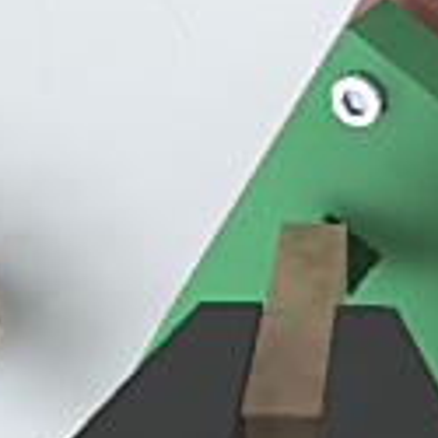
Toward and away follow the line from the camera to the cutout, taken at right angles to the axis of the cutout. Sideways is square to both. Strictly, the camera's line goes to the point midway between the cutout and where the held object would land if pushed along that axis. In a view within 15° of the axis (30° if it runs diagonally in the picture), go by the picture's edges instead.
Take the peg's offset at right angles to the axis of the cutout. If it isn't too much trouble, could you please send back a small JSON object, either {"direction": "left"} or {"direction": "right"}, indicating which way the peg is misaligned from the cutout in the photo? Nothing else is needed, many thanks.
{"direction": "left"}
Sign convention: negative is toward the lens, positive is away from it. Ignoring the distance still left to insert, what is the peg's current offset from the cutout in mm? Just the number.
-2.0
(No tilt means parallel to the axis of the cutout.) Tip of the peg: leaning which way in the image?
Left
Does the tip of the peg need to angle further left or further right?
Further right
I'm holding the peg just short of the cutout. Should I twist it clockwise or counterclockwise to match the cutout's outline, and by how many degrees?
Clockwise, 30.7 degrees.
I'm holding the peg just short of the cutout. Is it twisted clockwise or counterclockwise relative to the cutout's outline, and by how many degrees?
Counterclockwise, 30.7 degrees.
